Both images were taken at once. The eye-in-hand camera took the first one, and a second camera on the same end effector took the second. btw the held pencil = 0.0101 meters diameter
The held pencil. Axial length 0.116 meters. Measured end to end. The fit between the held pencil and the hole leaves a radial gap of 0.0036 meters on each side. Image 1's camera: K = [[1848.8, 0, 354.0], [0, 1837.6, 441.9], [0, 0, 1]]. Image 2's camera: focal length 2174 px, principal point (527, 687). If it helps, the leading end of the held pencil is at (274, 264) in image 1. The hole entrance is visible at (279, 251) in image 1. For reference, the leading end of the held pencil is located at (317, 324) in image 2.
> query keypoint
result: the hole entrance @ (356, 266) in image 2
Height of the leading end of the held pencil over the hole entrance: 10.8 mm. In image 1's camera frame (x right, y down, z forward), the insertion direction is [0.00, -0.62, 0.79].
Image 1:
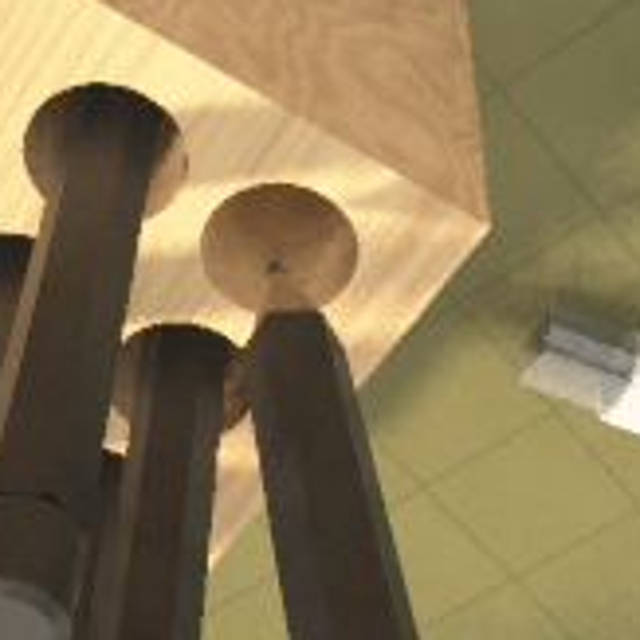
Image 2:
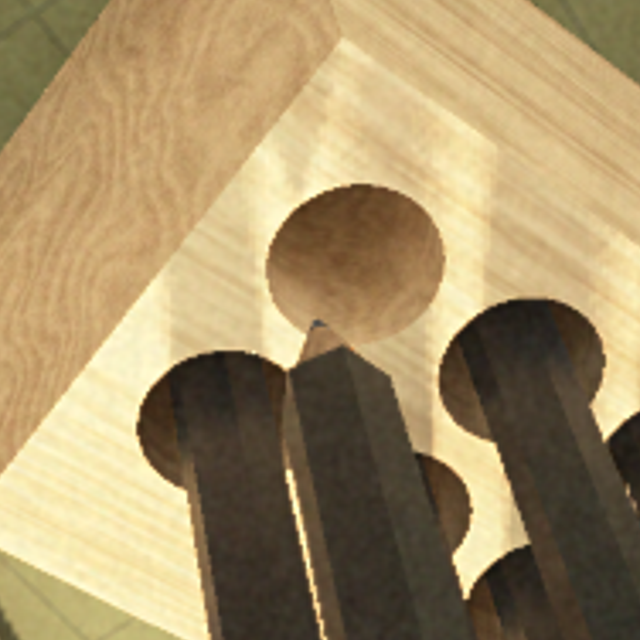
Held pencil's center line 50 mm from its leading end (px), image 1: (339, 568)
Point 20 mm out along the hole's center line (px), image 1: (272, 357)
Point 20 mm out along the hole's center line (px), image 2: (389, 377)
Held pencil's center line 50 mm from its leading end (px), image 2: (384, 590)
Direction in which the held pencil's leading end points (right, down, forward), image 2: [-0.18, -0.53, 0.83]
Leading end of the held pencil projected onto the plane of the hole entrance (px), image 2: (301, 266)
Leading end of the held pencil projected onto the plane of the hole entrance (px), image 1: (278, 210)

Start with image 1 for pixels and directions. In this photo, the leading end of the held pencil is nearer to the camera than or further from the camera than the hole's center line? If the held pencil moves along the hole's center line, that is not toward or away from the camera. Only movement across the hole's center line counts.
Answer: Nearer

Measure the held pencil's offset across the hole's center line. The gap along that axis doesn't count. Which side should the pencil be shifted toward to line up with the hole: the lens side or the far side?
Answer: the far side

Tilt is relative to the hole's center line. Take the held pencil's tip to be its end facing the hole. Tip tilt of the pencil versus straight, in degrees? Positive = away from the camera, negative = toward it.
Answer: +3°

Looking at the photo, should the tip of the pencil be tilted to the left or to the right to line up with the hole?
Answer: To the right.

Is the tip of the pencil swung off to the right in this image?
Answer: No.
